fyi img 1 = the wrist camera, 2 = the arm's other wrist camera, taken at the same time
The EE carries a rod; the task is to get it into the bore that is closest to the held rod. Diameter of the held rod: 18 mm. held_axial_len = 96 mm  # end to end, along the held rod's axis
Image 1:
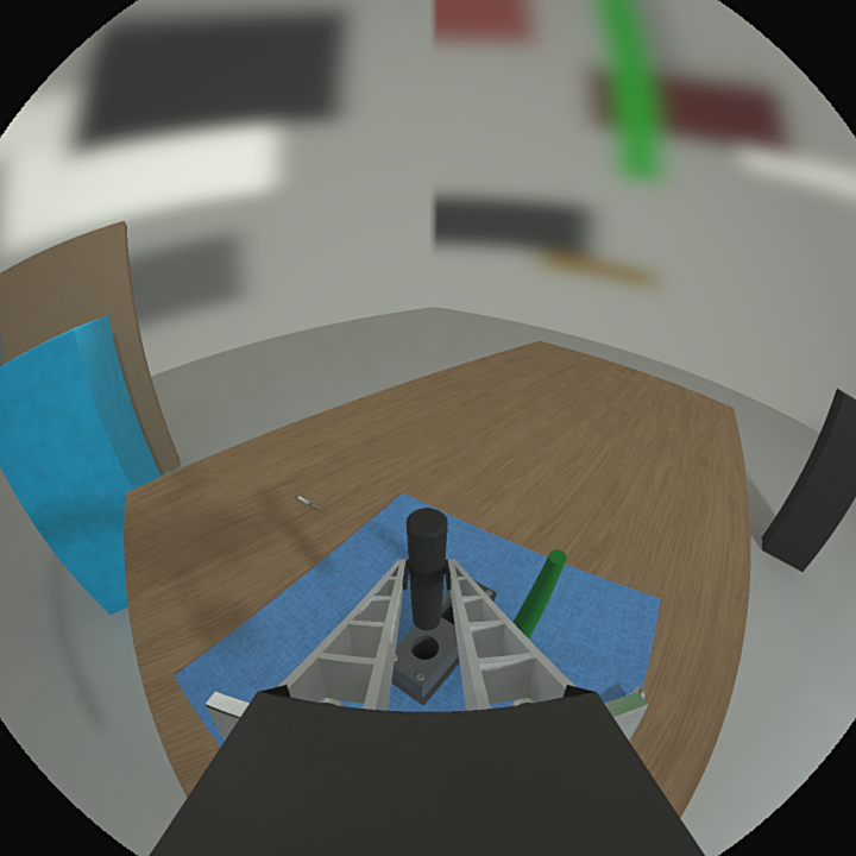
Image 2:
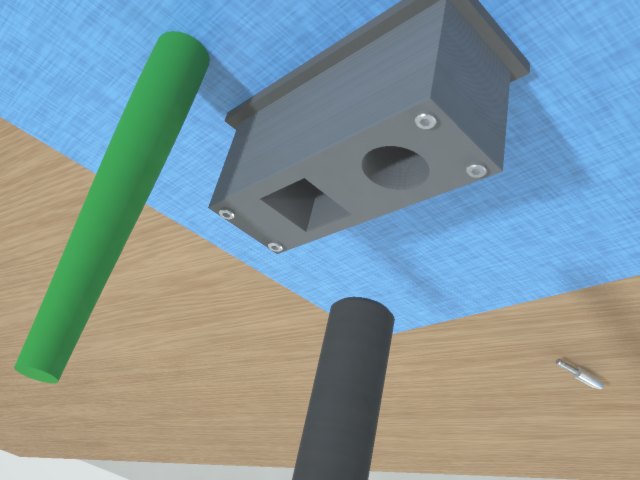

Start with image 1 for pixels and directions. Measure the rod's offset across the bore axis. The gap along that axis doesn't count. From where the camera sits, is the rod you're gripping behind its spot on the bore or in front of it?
Behind
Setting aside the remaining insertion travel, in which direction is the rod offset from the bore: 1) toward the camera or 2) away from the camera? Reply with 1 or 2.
2
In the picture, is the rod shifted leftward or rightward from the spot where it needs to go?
It's shifted rightward.
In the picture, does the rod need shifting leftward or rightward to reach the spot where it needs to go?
It needs shifting leftward.
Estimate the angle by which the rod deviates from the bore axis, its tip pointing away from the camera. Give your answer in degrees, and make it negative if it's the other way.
0
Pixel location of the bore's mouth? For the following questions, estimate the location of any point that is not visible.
(424, 647)
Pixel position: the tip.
(426, 619)
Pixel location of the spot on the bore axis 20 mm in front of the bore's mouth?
(424, 637)
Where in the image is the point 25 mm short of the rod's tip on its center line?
(426, 601)
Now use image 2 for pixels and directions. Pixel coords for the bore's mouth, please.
(395, 168)
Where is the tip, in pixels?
(363, 309)
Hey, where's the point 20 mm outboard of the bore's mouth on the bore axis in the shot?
(385, 220)
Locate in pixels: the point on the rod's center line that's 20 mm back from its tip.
(350, 377)
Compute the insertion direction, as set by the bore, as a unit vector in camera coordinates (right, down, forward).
[0.21, -0.83, 0.52]
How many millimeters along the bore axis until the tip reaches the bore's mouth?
50.2 mm
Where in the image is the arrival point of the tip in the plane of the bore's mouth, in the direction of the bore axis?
(390, 169)
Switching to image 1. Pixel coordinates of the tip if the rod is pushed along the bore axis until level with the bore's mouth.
(426, 646)
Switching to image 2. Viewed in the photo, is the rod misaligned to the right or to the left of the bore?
Left
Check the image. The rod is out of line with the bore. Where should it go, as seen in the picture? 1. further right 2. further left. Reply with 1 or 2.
1
